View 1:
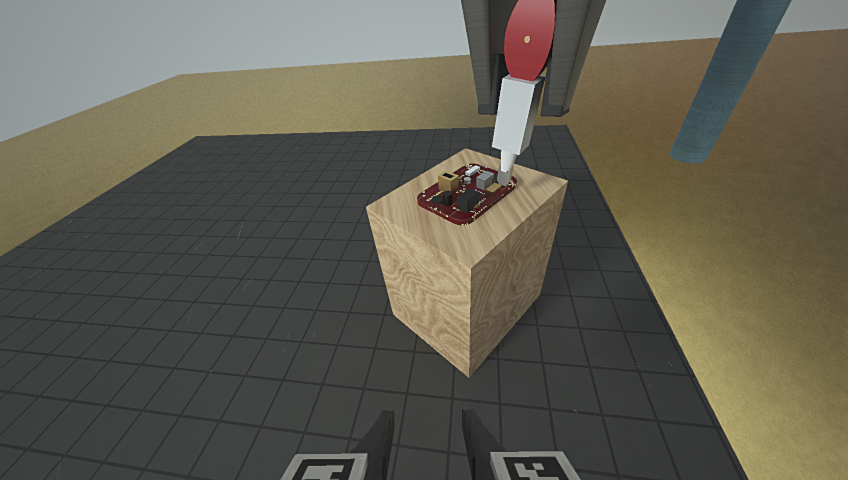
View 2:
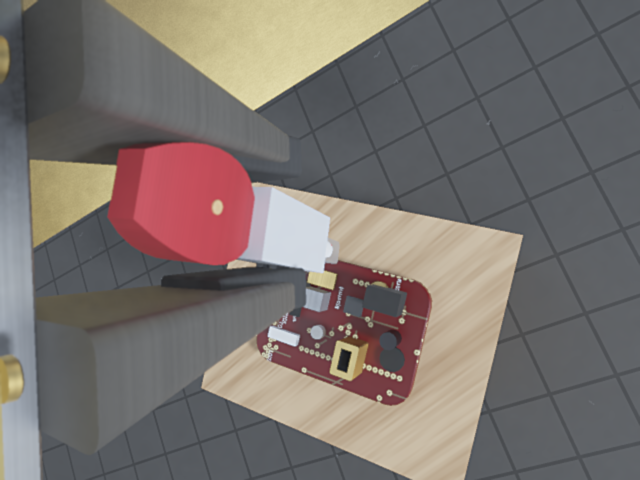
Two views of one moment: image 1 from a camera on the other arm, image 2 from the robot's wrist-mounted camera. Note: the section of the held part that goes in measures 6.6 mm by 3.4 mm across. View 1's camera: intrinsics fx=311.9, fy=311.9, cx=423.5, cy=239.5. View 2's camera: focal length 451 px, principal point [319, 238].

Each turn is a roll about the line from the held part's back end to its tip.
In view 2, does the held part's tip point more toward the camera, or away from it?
away
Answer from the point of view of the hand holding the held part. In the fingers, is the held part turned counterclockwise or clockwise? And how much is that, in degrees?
clockwise, 6 degrees
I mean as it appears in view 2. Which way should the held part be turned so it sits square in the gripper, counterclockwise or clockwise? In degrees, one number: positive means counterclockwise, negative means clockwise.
+6
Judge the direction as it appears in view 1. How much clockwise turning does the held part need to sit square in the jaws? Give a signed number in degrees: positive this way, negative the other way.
-6
